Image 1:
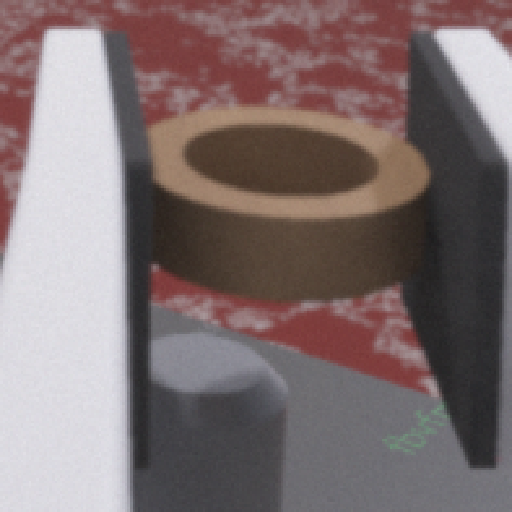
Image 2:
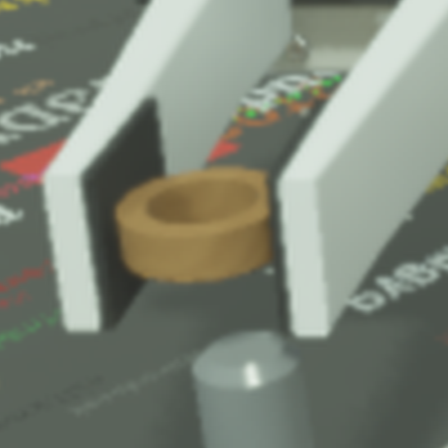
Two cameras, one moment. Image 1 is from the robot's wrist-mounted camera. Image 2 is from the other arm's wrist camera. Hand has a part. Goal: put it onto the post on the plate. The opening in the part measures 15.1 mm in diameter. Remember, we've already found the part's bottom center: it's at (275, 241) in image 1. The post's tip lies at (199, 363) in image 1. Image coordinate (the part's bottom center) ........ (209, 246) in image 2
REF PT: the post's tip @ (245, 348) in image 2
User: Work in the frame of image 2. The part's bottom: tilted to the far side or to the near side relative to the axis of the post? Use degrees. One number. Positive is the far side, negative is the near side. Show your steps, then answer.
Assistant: If it were straight, the part would be seen about 66° from end-on
It's seen about 66° from end-on
Its top leans 66 - 66 = 0°
=> 0
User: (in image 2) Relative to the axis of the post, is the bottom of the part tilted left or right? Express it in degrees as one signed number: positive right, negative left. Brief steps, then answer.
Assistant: Bottom at (209, 246)
10 mm back along its center line: (199, 178)
If it were straight, that would be at (199, 178)
The difference has a component of 0.0 px left
At about 7.73 px/mm, that's 0.0 / 7.73 = 0.0 mm
Its top leans asin(0.0 / 10) = 0° that way
=> 0
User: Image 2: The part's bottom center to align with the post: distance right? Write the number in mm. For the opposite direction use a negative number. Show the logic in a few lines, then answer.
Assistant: Bottom at (209, 246), post at (245, 348)
Gap along the axis ≈ 12.8 mm
Pushed straight on, it lands at (221, 330)
Its miss has a component of 20.6 px left
Scale that way ≈ 7.53 px/mm
Offset = 20.6 / 7.53 = 2.7 mm
=> 2.7
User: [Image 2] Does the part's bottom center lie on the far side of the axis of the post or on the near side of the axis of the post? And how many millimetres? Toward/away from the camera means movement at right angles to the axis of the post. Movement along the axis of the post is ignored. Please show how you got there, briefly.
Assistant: Image 2: bottom at (209, 246), post at (245, 348)
Image 1: bottom at (275, 241), post at (199, 363)
Let g be the gap along the axis, d the offset away from image 2's camera, and s the offset to the right in image 2
s ≈ -2.7 mm
In image 2 it looks 14.4 mm out along the axis: 0.89 g + 0.45 d = 14.4
In image 1 it looks 9.4 mm out along the axis: 0.9 g - 0.39 d - 0.19 s = 9.4
Solving: g = 12.8 mm, d = 6.7 mm
=> far side, 6.7 mm
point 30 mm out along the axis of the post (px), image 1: (218, 2)
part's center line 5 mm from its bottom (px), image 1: (279, 180)
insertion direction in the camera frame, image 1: [-0.03, 0.98, 0.18]
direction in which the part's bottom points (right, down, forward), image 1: [-0.03, 0.98, 0.18]
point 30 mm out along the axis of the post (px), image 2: (215, 143)
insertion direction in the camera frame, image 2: [0.03, 0.91, 0.42]
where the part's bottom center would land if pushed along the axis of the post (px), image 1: (267, 396)
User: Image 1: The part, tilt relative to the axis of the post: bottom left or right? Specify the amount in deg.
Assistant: 0°
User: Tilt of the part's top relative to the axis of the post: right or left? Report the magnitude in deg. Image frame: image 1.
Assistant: 0°
